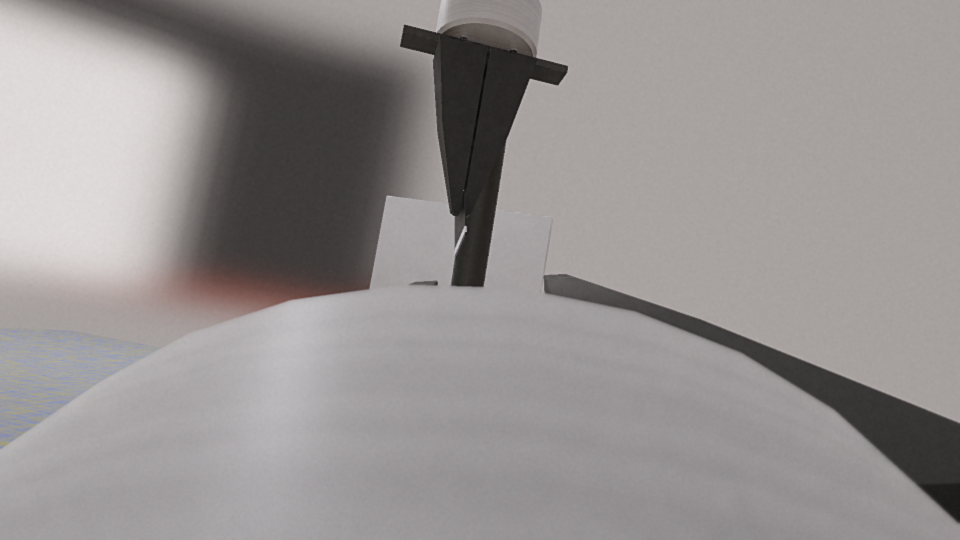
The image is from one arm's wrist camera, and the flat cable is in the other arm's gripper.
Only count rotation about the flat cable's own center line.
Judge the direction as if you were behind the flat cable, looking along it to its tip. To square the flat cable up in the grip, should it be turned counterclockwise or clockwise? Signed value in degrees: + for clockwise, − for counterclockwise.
+5

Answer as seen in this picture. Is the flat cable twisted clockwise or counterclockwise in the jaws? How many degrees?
clockwise, 5°
